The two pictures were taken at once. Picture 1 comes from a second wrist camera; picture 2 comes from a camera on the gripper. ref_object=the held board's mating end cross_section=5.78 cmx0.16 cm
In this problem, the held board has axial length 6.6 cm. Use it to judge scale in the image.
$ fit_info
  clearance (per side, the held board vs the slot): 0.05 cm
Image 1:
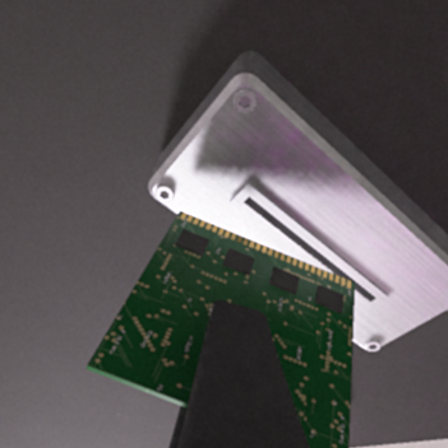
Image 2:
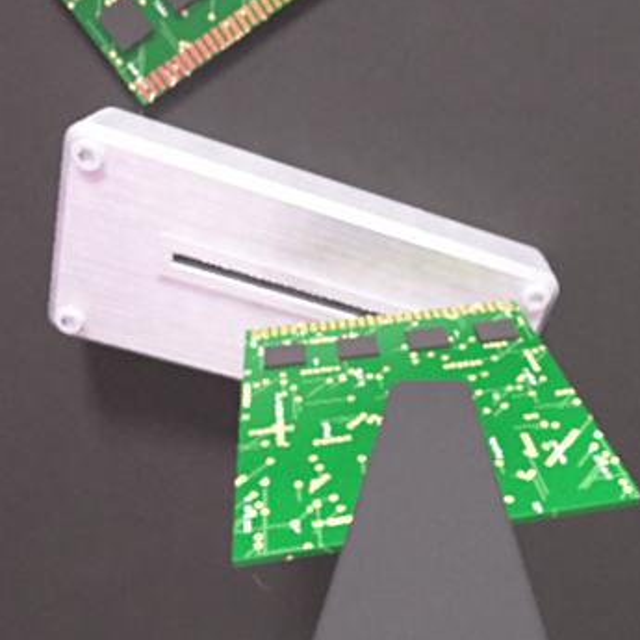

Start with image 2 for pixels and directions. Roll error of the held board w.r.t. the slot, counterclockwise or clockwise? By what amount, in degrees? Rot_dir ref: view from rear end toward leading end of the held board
Counterclockwise, 21°
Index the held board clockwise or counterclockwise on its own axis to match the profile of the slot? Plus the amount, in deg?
Clockwise, 21°
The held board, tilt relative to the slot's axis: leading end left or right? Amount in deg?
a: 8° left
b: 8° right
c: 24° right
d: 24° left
a
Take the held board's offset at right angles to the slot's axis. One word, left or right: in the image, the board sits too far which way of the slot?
right
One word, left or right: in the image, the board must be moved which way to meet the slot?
left
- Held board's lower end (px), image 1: [267, 248]
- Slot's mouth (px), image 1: [314, 253]
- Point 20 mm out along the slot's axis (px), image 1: [315, 295]
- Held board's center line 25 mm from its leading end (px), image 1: [253, 298]
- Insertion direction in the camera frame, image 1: [0.10, -0.71, 0.69]
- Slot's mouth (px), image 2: [307, 297]
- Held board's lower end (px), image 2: [383, 317]
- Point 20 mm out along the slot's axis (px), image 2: [298, 338]
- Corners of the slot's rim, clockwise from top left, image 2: [173, 252], [434, 330], [430, 339], [171, 263]
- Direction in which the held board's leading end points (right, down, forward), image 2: [-0.19, -0.55, 0.82]
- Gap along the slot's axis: 8 mm
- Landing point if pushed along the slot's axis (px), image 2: [383, 302]
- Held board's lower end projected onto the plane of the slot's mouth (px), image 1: [269, 232]
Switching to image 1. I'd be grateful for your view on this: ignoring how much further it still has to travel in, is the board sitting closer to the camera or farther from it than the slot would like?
closer
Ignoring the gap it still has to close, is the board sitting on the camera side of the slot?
Yes
